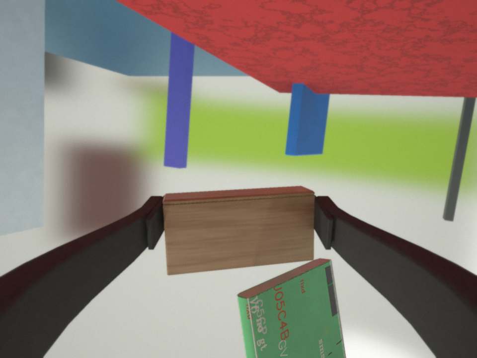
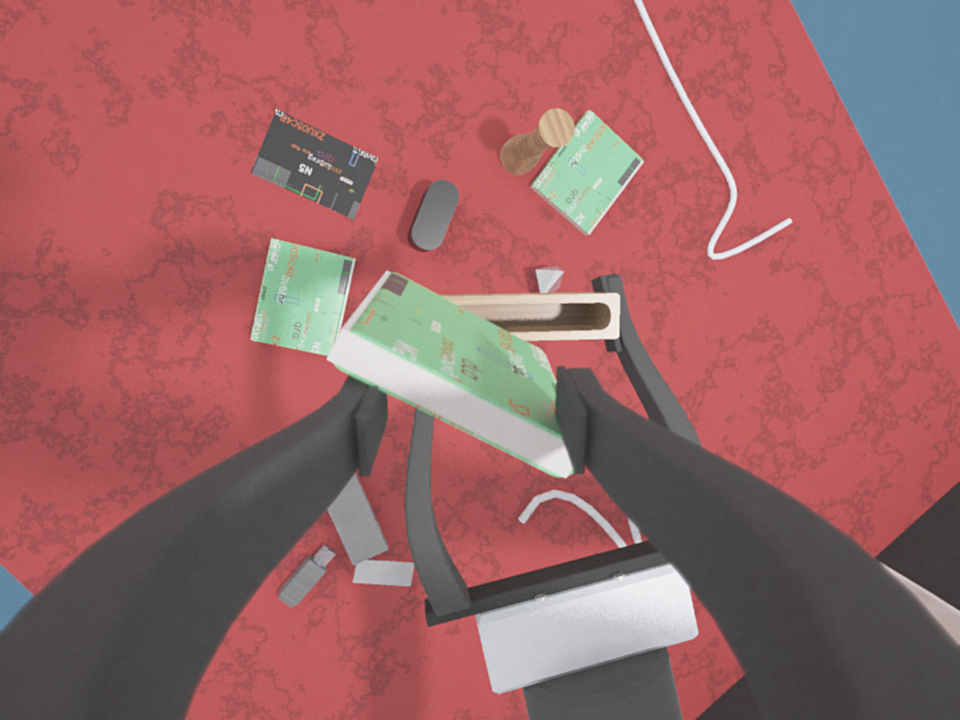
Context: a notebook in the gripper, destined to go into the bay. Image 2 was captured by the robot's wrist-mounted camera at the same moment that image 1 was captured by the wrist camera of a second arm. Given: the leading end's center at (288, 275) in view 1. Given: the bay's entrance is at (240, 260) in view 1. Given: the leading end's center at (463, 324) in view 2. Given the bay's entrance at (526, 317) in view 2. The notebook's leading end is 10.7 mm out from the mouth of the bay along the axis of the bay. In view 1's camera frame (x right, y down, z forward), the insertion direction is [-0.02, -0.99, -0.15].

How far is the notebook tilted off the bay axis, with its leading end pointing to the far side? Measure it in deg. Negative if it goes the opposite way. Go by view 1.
+9
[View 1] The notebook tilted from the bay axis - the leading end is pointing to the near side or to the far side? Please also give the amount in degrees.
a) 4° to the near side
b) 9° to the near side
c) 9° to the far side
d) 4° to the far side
c
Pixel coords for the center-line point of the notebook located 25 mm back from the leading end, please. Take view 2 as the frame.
(463, 342)
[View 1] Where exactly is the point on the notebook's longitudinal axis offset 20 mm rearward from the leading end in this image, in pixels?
(293, 312)
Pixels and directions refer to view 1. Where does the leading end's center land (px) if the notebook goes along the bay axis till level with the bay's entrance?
(288, 256)
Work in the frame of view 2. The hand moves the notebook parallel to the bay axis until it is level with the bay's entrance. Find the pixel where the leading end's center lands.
(461, 322)
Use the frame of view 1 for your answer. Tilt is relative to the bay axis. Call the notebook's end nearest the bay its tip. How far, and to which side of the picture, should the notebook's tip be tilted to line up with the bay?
8° to the right
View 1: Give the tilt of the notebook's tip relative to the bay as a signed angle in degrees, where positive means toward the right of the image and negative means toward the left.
-8°
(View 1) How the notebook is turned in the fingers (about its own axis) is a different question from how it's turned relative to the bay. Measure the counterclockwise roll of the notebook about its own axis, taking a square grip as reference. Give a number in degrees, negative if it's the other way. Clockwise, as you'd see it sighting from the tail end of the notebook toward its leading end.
-29
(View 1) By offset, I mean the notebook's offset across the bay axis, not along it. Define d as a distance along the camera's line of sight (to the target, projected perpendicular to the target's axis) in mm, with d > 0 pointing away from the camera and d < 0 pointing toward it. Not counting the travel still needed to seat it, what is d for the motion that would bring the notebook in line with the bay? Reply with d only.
-5.6
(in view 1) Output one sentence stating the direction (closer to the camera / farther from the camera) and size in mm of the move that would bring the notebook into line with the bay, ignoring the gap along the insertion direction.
Move it 5.6 mm closer to the camera.
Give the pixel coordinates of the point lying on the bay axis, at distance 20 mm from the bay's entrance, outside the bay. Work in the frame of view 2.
(537, 321)
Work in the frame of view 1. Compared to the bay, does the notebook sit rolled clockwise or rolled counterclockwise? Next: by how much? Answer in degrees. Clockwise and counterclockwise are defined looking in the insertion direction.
clockwise, 29°
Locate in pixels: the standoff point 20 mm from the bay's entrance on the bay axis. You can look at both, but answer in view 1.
(241, 296)
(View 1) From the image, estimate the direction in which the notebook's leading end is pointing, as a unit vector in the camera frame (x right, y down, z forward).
[-0.15, -0.99, 0.01]
